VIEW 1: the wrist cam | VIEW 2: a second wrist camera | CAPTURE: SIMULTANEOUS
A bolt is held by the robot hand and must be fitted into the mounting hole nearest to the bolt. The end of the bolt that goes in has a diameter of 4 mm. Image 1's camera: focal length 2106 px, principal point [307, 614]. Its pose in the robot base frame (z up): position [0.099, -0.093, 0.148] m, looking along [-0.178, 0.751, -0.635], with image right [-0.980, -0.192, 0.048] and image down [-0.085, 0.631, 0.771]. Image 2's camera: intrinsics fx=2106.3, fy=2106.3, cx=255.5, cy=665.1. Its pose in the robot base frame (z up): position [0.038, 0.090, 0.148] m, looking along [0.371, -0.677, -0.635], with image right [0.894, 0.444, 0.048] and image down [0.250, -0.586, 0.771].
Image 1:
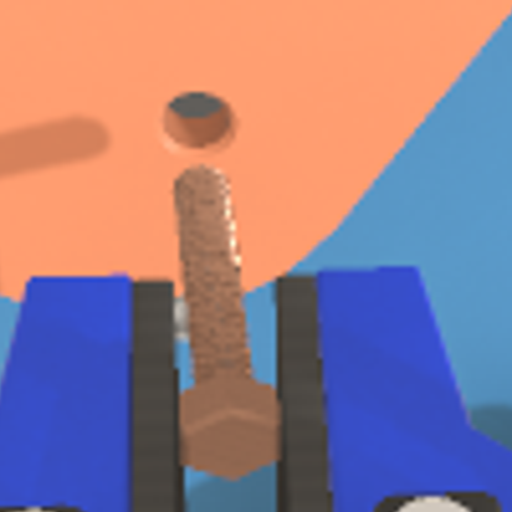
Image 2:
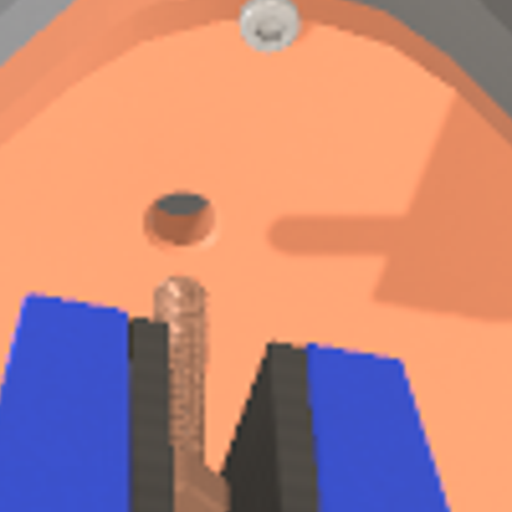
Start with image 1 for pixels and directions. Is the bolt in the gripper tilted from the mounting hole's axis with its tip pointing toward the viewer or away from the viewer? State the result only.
toward
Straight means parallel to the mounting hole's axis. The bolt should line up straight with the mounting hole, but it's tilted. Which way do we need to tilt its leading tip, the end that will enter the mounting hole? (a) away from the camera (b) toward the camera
a
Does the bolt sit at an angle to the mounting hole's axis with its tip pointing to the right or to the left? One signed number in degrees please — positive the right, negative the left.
-4
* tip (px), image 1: [200, 184]
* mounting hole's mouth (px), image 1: [196, 125]
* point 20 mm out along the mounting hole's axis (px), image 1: [200, 313]
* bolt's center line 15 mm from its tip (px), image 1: [219, 341]
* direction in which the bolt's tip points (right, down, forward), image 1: [-0.11, -0.80, 0.59]
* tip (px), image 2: [180, 296]
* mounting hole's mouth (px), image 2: [182, 223]
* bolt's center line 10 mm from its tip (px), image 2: [177, 384]
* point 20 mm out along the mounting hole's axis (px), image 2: [190, 411]
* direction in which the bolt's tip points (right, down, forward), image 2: [0.00, -0.72, 0.69]
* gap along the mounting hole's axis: 7.5 mm
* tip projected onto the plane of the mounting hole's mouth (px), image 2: [177, 229]
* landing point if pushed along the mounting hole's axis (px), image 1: [199, 118]
